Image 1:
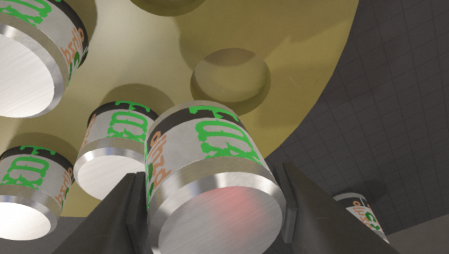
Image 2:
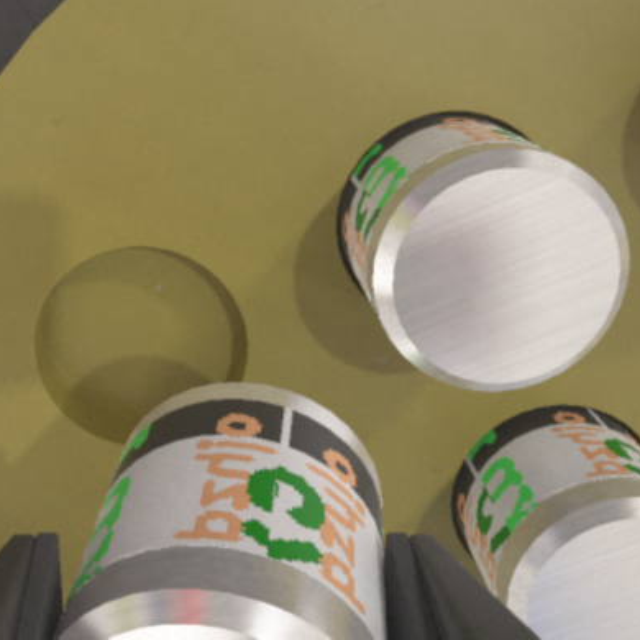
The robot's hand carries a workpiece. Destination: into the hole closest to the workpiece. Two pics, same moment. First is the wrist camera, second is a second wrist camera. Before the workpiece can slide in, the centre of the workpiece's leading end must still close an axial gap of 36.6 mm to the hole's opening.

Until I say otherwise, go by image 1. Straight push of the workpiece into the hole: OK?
No. Tilt the workpiece's rear end 9° left and 8° farther from the camera, pivoting on its leading end. Move the workpiece 15.3 mm right and 4.4 mm farther from the camera. Then guide it straight in.
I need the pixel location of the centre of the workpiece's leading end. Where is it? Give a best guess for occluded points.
[195, 142]
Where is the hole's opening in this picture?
[231, 85]
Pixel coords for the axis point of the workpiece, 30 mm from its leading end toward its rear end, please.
[216, 211]
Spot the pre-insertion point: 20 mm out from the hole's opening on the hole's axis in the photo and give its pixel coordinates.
[237, 115]
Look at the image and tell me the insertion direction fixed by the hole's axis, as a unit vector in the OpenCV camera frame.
[-0.10, -0.65, 0.75]
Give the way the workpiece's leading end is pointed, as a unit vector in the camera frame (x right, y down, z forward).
[-0.24, -0.51, 0.82]
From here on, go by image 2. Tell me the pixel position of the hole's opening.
[141, 349]
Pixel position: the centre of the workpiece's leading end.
[248, 484]
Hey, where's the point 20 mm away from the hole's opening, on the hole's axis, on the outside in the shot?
[132, 402]
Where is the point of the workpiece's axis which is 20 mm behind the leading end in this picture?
[229, 604]
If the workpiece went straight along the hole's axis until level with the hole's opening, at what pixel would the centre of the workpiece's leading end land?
[237, 369]
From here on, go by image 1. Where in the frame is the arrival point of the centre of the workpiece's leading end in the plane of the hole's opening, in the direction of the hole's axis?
[193, 81]
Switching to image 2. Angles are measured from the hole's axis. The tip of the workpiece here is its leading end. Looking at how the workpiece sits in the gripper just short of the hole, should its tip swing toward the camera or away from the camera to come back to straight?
Its tip should swing 9° away from the camera.
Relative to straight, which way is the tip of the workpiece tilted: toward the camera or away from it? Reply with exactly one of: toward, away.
toward
